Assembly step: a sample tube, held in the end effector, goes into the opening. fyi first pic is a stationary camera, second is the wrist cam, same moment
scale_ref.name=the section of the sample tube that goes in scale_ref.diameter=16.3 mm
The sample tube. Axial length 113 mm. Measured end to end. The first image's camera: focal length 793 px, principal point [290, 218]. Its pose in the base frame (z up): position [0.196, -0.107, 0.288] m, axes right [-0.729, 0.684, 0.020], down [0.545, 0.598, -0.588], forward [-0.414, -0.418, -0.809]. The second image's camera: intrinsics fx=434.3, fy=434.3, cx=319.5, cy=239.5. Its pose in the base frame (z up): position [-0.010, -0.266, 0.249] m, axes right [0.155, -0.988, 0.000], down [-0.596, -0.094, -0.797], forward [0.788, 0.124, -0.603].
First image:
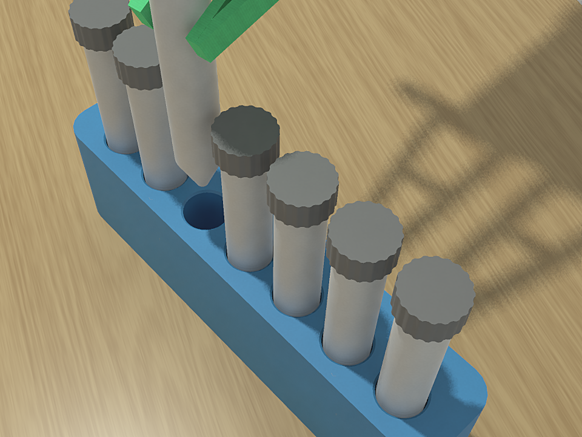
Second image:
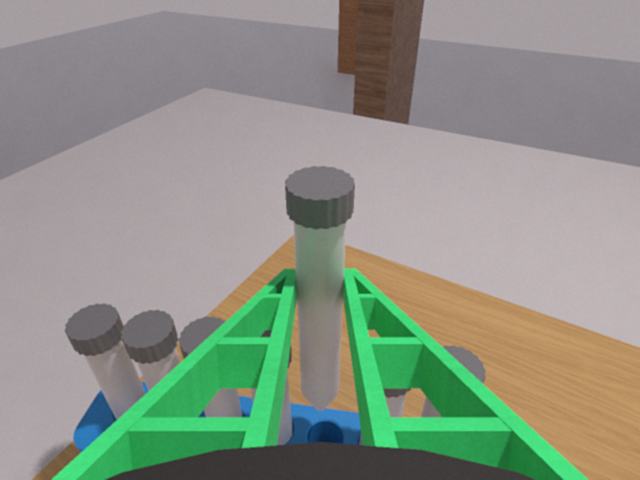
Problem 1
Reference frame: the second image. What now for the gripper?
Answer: Move the sample tube 2.5 mm right and 2.6 mm towards the camera. Then push it straight in.
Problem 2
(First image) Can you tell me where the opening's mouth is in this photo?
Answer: [206, 209]
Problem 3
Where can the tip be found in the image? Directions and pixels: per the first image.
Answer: [202, 181]
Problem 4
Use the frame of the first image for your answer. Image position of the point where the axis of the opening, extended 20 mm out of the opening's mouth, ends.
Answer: [202, 175]
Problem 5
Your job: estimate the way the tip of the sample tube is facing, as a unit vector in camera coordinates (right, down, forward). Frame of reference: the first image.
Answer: [-0.01, 0.58, 0.81]
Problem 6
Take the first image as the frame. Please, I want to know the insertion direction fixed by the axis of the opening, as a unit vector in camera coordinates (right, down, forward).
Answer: [-0.02, 0.59, 0.81]
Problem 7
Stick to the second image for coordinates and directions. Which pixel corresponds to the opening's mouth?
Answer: [325, 436]
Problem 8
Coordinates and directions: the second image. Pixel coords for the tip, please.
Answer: [320, 406]
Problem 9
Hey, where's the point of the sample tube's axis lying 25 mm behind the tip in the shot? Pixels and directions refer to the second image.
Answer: [320, 371]
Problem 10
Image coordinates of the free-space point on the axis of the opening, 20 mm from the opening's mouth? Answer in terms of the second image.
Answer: [325, 413]
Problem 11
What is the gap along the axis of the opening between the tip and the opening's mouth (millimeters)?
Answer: 20.8
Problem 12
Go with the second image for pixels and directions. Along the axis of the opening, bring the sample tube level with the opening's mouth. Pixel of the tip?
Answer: [320, 431]
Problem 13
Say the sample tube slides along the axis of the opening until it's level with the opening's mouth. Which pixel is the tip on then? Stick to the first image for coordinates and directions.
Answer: [206, 217]
